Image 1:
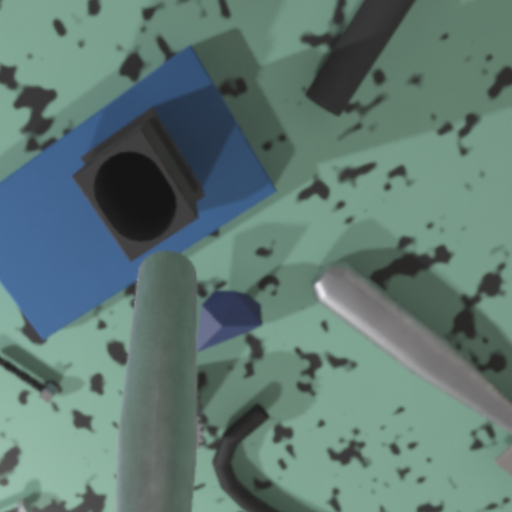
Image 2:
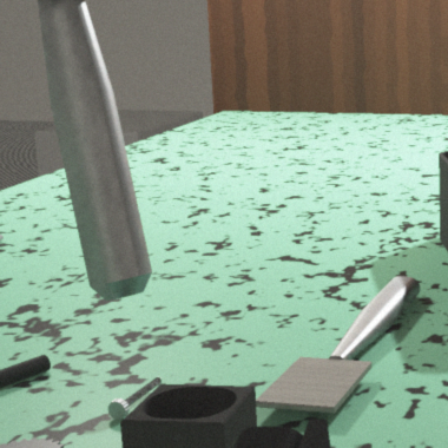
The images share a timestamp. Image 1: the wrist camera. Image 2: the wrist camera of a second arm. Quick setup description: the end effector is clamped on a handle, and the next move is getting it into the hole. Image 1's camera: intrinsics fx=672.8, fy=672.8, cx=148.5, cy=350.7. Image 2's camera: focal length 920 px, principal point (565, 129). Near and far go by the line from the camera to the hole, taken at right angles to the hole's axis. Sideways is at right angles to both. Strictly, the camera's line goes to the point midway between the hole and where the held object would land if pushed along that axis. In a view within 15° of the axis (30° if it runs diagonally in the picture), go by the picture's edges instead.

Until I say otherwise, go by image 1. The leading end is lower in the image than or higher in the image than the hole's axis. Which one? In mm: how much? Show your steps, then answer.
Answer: Leading end at (168, 275), hole at (135, 197)
Gap along the axis ≈ 25.7 mm
Pushed straight in, it lands at (169, 246)
Its miss has a component of 48.2 px toward the bottom of the picture
Scale that way ≈ 4.4 px/mm
Offset = 48.2 / 4.4 = 11.0 mm
Answer: 11.0 mm lower
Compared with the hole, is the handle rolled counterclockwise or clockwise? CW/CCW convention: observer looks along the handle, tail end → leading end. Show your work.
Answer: Across its leading end, its midline runs from (151, 275) to (185, 275)
Matched to the hole, that would run from (153, 283) to (182, 267)
So it's rolled about 33° clockwise
Answer: clockwise
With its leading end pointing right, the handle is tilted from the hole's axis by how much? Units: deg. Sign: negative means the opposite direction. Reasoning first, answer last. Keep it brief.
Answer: Leading end at (168, 275)
50 mm back along its center line: (155, 472)
If it were straight, that would be at (162, 380)
The difference has a component of 6.6 px left
At about 7.63 px/mm, that's 6.6 / 7.63 = 0.9 mm
Its tail end leans asin(0.9 / 50) = 1° that way, so its leading end points right
Answer: +1
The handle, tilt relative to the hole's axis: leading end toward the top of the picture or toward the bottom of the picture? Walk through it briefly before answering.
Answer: Leading end at (168, 275)
50 mm back along its center line: (155, 472)
If it were straight, that would be at (162, 380)
The difference has a component of 100.5 px toward the bottom of the picture
At about 6.78 px/mm, that's 100.5 / 6.78 = 14.8 mm
Its tail end leans asin(14.8 / 50) = 17° that way, so its leading end points toward the top of the picture
Answer: up
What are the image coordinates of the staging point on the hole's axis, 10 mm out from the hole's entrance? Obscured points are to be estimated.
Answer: (132, 204)
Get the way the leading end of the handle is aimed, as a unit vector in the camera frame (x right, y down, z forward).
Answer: [0.05, -0.63, 0.78]
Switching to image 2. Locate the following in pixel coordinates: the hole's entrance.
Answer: (190, 402)
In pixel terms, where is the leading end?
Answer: (124, 296)
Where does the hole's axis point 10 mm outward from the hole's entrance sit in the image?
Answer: (187, 361)
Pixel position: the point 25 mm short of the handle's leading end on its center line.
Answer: (101, 189)
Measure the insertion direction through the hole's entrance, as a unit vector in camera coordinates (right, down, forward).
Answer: [-0.01, 0.98, 0.17]
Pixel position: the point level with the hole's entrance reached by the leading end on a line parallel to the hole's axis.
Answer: (133, 401)
